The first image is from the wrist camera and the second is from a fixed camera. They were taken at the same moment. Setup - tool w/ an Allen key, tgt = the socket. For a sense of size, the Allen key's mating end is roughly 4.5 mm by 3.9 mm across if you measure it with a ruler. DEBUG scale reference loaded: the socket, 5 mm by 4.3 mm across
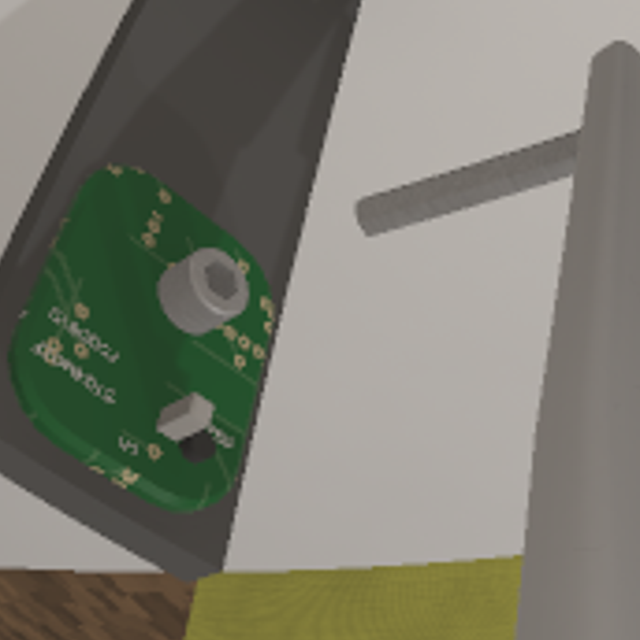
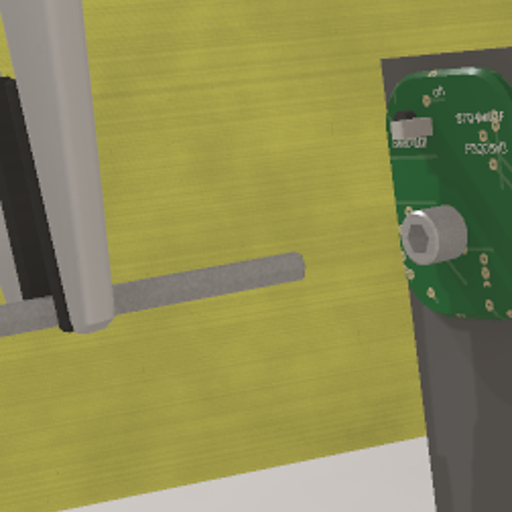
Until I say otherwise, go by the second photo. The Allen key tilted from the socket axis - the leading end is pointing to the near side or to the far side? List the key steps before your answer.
If it were straight, the Allen key would be seen about 54° from end-on
It's seen about 70° from end-on
Its tail end leans 70 - 54 = 16° to the far side, so its leading end points to the near side
So: near side

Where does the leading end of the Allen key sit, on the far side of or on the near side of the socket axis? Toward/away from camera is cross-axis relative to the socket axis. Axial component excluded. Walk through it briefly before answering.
The second photo: leading end at (300, 265), socket at (418, 238)
The first photo: leading end at (364, 217), socket at (221, 280)
Let g be the gap along the axis, d the offset away from the second photo's camera, and s the offset downward in the second photo
s ≈ 0.1 mm
In the second photo it looks 17.3 mm out along the axis: 0.76 g + 0.65 d = 17.3
In the first photo it looks 2.3 mm across the axis (down is positive): 0.77 d - 0.64 s = 2.3
Solving: g = 20.1 mm, d = 3.1 mm
So: far side
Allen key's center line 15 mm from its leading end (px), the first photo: (493, 178)
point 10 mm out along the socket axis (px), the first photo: (278, 245)
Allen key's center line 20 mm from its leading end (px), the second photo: (163, 290)
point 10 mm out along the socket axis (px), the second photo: (367, 249)
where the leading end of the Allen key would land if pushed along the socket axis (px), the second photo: (405, 241)
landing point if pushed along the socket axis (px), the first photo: (242, 291)

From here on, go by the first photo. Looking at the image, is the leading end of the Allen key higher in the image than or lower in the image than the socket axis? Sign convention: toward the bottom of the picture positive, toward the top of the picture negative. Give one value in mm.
2.3

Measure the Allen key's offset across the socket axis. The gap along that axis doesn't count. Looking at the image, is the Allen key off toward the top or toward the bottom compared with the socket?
It's off toward the bottom of the image.
